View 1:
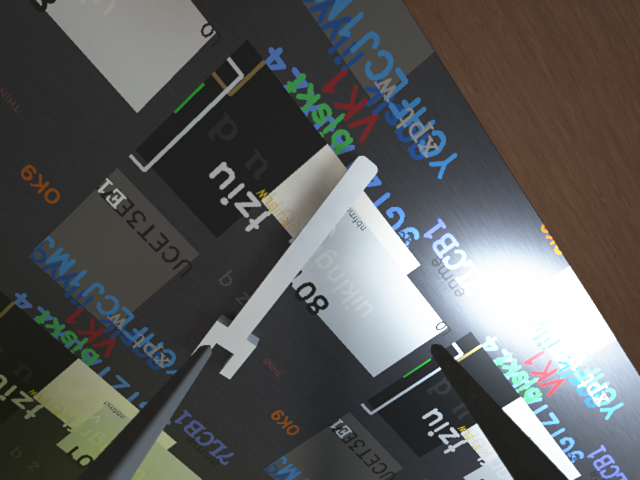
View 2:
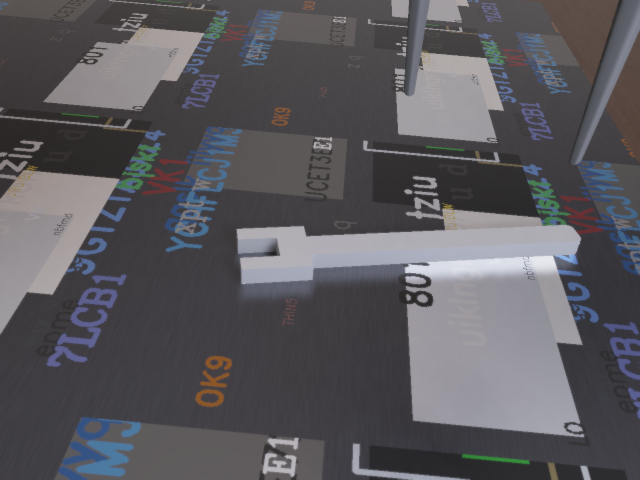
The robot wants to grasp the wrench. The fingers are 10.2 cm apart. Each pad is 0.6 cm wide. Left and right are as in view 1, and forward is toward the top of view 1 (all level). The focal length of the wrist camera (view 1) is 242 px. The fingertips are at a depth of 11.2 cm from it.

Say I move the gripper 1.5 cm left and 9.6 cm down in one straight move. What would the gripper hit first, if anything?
Nothing

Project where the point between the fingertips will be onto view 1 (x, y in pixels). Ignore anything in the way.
(303, 276)

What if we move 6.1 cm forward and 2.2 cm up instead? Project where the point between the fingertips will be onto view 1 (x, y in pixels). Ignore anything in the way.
(321, 224)

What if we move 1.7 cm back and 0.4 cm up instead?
(321, 387)

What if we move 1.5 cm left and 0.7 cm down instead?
(290, 339)

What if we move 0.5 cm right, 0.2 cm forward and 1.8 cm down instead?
(331, 323)

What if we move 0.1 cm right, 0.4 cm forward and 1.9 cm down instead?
(323, 319)

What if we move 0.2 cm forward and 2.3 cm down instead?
(320, 319)

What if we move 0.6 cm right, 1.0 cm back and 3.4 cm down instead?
(331, 327)
